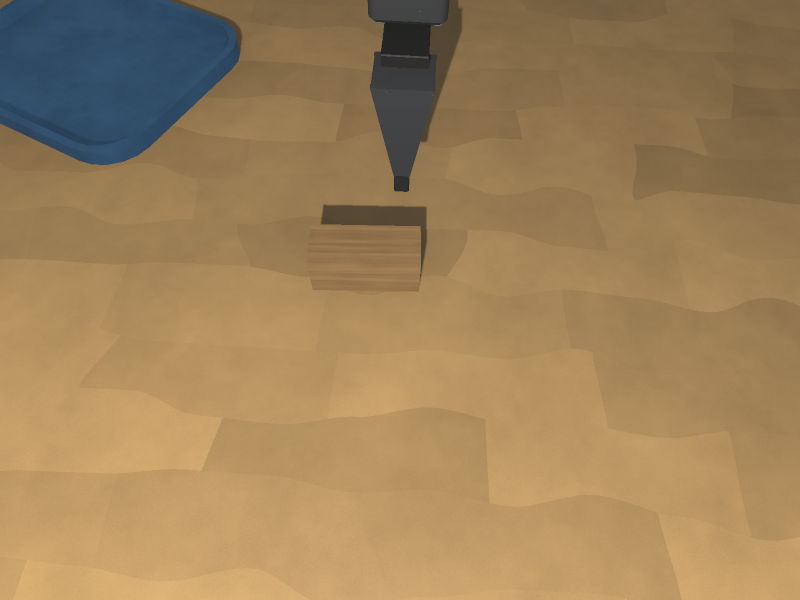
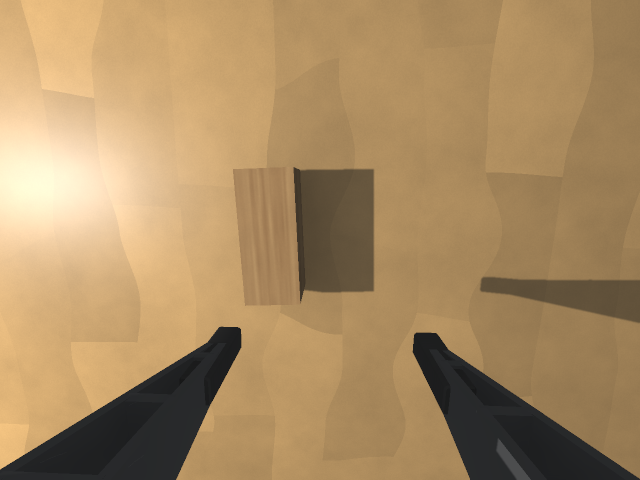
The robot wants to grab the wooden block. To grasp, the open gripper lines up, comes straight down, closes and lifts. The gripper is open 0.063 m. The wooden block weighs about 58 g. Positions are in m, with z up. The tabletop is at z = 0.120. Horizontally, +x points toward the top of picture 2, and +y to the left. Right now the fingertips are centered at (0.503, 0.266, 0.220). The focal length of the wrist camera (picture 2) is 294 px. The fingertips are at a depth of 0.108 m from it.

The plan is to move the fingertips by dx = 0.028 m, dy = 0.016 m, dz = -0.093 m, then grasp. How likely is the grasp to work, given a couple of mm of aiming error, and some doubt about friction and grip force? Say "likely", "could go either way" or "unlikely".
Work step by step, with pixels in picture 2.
Open fingertips: (257, 226) and (352, 228)
Their height above the table: 0.007 m
Way in: a finger hits the wooden block at (242, 241).
Answer: unlikely

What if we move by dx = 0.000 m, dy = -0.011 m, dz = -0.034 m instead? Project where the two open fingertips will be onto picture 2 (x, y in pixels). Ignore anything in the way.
(284, 301) and (416, 305)

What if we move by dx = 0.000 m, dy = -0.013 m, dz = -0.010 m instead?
(281, 325) and (439, 329)

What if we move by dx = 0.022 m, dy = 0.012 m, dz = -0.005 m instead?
(210, 275) and (379, 279)
